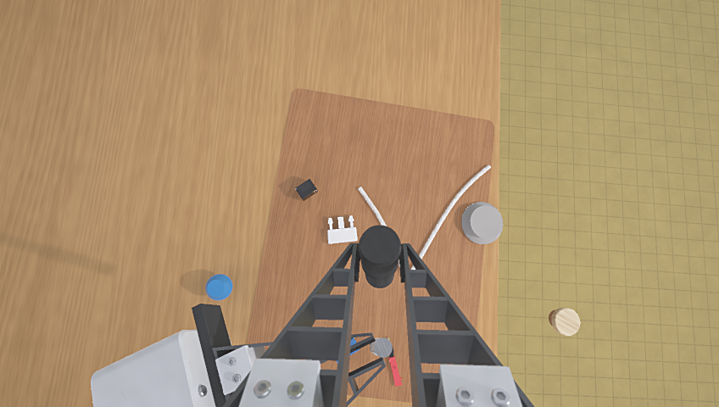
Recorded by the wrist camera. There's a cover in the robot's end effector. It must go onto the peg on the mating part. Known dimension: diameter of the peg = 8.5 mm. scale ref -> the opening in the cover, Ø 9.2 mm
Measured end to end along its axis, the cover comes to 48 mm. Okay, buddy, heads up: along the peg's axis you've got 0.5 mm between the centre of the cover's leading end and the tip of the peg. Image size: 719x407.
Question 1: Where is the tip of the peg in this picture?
(383, 347)
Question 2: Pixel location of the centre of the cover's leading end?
(379, 273)
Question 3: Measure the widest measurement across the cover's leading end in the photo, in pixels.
29 px
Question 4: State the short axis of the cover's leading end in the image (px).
28 px
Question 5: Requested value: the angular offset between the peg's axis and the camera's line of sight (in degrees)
3°
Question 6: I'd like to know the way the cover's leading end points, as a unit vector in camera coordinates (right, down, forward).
[0.05, 0.42, 0.91]
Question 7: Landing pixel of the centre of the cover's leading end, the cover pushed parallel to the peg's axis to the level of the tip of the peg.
(379, 274)
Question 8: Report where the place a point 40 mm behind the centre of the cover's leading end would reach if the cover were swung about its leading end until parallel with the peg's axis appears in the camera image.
(383, 254)
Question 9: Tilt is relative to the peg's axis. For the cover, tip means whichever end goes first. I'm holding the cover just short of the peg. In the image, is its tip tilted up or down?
Down
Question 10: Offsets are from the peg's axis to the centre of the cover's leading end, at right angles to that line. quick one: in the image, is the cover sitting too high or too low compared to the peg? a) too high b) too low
a
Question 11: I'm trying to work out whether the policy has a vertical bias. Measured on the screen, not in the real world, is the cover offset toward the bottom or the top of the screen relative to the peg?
Top
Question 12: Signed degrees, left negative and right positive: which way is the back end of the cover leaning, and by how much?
-2°
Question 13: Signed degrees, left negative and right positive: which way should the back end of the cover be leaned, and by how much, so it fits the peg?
+2°
